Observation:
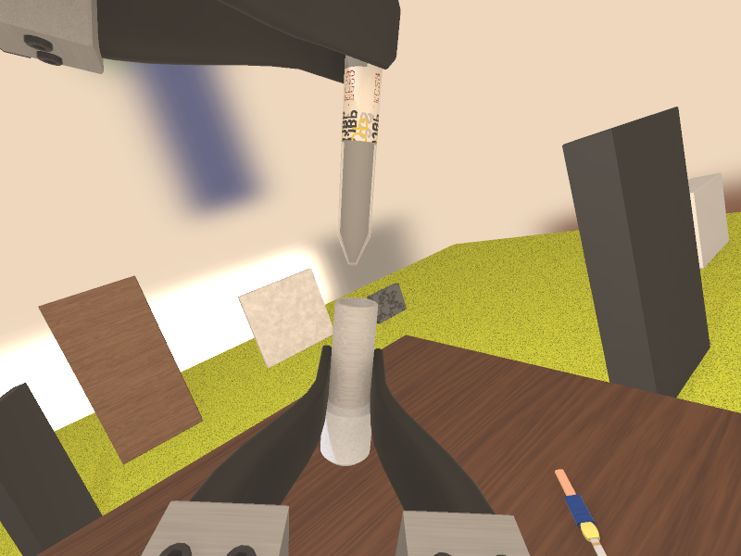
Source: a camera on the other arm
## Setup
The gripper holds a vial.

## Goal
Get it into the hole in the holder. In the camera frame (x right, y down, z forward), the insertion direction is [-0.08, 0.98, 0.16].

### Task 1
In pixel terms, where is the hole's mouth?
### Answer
(356,302)
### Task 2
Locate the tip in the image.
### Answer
(352,264)
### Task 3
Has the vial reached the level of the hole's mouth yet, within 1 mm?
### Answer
no
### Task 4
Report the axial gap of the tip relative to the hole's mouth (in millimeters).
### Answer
11.2
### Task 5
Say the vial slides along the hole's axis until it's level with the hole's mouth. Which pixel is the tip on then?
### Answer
(349,302)
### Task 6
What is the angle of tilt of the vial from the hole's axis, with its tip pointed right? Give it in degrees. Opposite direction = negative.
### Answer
+1
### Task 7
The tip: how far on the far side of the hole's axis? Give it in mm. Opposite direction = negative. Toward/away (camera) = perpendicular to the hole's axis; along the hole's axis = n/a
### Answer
-1.0
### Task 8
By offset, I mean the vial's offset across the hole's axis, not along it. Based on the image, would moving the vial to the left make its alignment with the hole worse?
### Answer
Yes
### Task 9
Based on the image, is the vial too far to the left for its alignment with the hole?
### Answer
Yes
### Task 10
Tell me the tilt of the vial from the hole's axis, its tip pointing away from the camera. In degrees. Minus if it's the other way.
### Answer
+6
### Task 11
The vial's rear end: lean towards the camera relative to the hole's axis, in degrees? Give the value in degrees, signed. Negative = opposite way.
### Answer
+6
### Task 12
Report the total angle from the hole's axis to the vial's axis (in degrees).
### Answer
6
